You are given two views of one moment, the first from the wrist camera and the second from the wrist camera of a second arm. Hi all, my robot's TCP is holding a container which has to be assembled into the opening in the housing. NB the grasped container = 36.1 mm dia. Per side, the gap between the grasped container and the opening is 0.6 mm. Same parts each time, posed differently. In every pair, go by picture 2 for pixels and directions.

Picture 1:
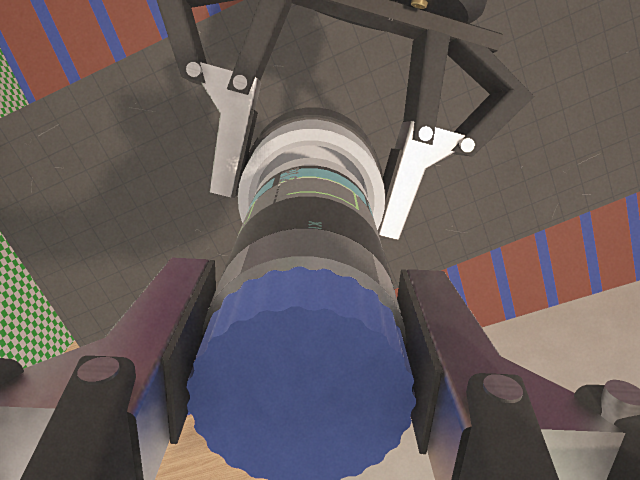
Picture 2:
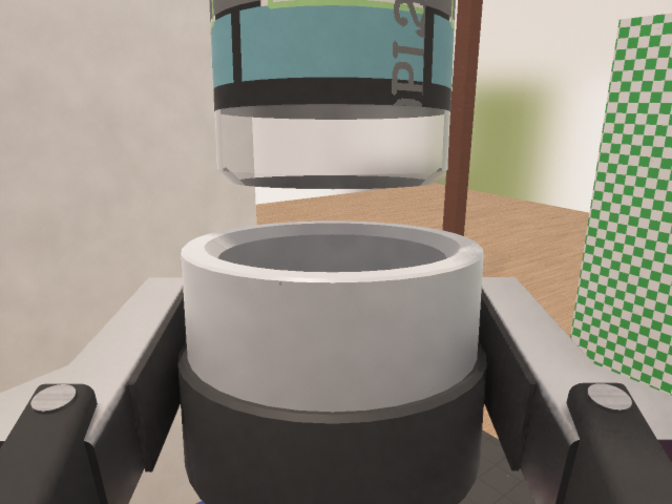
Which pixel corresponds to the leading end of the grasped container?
[332, 180]

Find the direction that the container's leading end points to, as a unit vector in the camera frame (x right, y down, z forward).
[0.00, 0.98, 0.21]

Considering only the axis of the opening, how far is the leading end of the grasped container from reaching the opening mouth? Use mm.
10 mm

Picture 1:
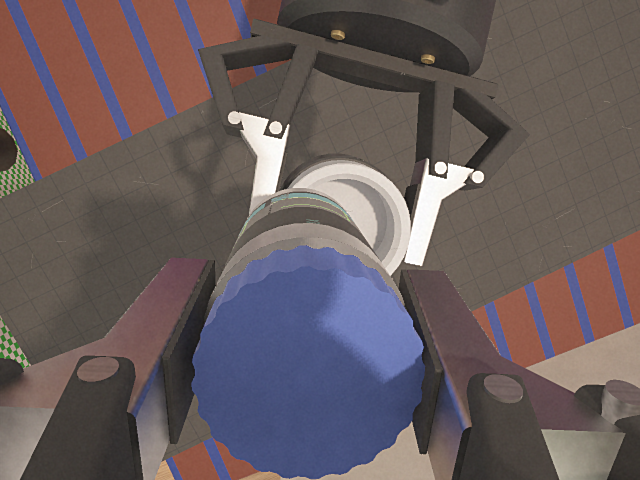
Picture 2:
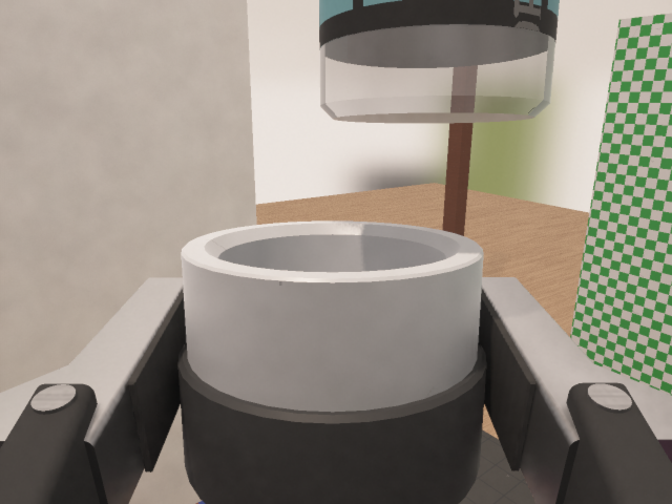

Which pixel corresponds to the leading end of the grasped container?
[430, 119]

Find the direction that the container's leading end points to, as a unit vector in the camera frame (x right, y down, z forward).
[0.00, 0.98, 0.21]

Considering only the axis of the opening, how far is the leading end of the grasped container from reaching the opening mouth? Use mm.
20 mm
